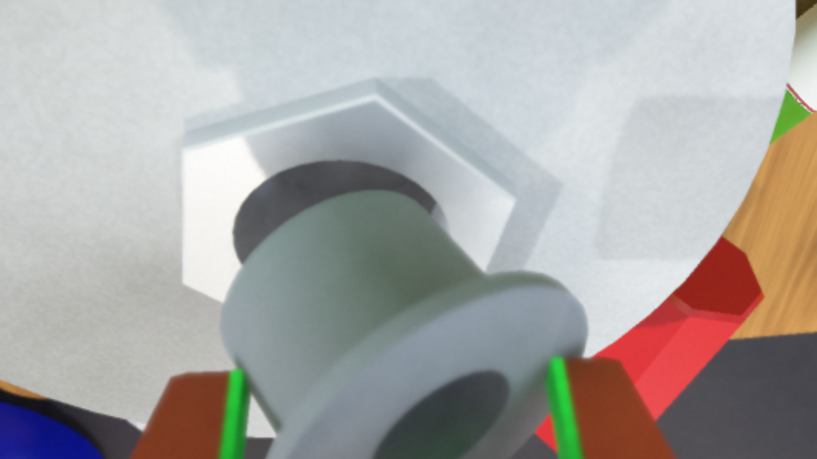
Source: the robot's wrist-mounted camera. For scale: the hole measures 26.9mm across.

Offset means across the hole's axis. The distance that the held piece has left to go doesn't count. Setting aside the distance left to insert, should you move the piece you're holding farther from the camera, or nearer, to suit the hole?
Farther
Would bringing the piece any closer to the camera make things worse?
Yes
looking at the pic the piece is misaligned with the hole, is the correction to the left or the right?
to the right
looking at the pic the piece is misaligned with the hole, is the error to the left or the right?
to the left
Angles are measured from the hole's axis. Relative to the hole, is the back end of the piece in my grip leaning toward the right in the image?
Yes
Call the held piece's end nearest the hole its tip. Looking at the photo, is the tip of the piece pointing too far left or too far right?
It's pointing too far left.
